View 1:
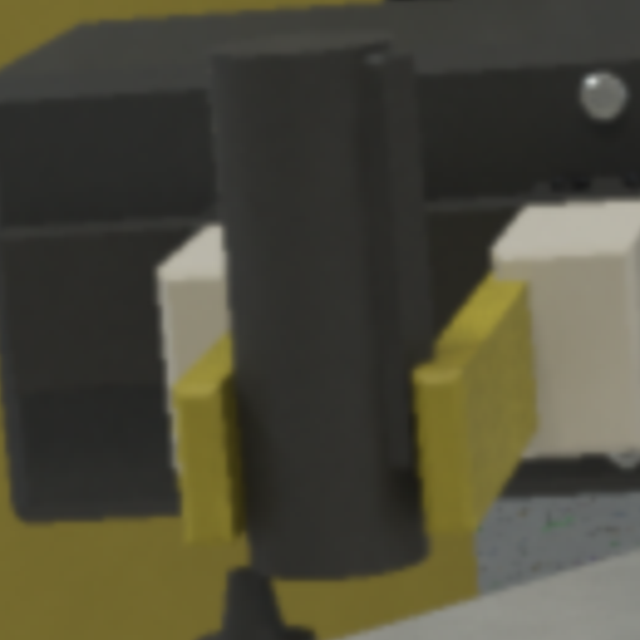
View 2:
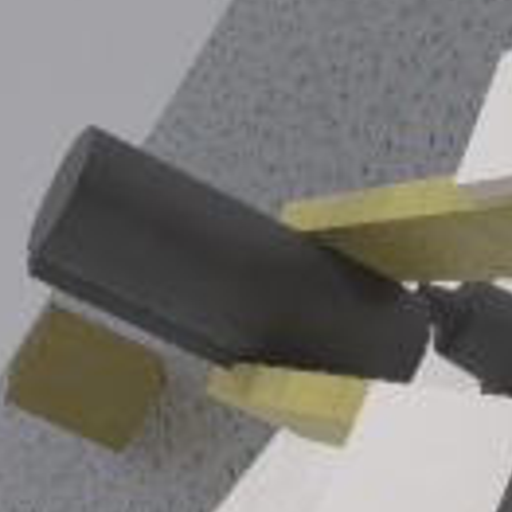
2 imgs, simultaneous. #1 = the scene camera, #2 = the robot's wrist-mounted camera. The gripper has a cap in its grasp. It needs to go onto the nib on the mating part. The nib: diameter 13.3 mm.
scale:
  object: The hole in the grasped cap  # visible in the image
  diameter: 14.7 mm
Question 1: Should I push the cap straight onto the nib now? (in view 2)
No. Move the cap 8.7 mm toward the top of the picture and 2.2 mm away from the viewer. Then guide it straight on.

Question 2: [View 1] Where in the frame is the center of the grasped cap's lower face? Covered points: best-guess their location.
[340, 562]

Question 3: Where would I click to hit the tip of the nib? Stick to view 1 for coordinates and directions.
[248, 569]

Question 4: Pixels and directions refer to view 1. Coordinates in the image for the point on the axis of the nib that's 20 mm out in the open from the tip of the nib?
[230, 363]

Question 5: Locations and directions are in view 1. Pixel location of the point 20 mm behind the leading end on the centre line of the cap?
[324, 355]

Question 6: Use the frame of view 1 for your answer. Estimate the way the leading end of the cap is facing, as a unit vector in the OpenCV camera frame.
[0.08, 0.96, 0.26]

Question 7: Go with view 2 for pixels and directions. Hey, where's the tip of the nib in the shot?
[419, 294]

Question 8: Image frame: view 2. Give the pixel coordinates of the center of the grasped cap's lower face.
[393, 355]

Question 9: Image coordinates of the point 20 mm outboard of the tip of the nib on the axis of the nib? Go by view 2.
[293, 227]

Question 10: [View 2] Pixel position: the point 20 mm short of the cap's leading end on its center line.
[266, 291]

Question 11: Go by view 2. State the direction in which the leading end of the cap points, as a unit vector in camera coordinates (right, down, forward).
[0.89, 0.42, 0.17]

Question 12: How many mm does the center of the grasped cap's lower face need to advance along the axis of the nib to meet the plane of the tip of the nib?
0.2 mm

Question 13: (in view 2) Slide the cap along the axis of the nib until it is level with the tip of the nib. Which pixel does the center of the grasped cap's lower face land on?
[395, 356]

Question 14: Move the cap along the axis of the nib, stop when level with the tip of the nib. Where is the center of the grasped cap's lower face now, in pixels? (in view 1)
[340, 564]
